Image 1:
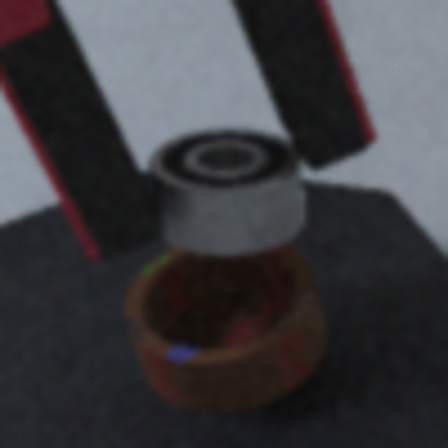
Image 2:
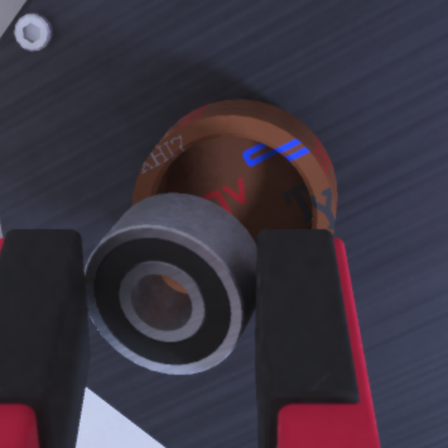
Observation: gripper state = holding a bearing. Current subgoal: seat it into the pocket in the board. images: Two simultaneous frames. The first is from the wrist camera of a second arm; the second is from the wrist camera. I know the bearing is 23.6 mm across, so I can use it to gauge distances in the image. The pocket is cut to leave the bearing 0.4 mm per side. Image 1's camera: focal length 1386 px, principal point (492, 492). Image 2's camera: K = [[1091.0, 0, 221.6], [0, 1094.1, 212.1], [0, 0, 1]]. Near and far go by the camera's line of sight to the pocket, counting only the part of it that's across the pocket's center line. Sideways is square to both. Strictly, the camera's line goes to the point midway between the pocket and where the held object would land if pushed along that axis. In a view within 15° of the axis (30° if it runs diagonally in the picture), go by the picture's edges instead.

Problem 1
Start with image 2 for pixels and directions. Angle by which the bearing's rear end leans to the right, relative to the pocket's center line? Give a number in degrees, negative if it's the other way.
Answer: -6

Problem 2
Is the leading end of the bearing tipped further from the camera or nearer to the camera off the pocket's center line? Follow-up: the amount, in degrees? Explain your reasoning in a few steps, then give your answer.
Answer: If it were straight, the bearing would be seen about 23° from end-on
It's seen about 35° from end-on
Its rear end leans 35 - 23 = 12° further from the camera, so its leading end points nearer to the camera
So: nearer, 12°

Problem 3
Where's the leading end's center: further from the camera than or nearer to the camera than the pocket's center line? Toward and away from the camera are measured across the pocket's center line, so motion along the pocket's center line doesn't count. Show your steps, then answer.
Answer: Image 2: leading end at (185, 266), pocket at (232, 215)
Image 1: leading end at (231, 218), pocket at (219, 294)
Let g be the gap along the axis, d the offset away from image 2's camera, and s the offset to the right in image 2
s ≈ -3.3 mm
In image 2 it looks 9.4 mm out along the axis: 0.33 g + 0.94 d + 0.03 s = 9.4
In image 1 it looks 11.2 mm out along the axis: 0.76 g + 0.62 d + 0.2 s = 11.2
Solving: g = 10.3 mm, d = 6.5 mm
So: further
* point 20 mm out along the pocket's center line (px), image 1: (191, 197)
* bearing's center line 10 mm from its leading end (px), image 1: (225, 161)
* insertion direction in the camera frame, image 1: [0.06, 0.64, 0.77]
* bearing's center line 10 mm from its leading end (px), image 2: (162, 301)
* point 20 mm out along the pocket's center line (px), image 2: (214, 261)
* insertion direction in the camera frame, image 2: [0.13, -0.30, 0.94]
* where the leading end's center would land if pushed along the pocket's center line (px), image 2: (196, 243)
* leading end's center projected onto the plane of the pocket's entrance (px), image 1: (244, 267)

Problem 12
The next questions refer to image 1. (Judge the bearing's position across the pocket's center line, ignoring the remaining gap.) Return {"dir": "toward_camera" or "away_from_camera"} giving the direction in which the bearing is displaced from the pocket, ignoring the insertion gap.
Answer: {"dir": "away_from_camera"}
